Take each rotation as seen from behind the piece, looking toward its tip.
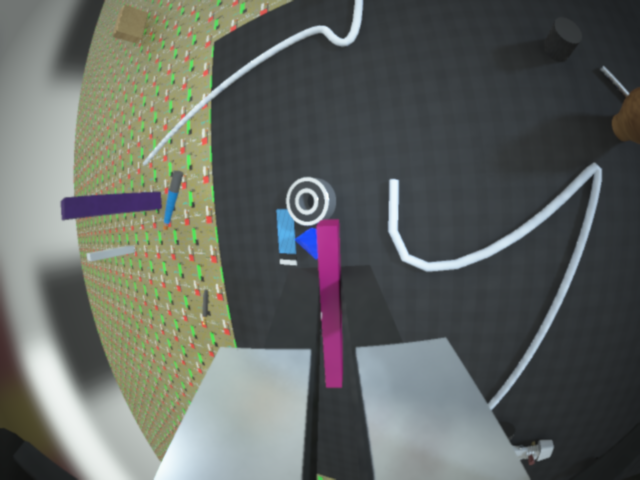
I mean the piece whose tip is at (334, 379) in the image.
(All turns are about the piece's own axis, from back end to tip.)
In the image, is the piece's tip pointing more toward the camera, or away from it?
away
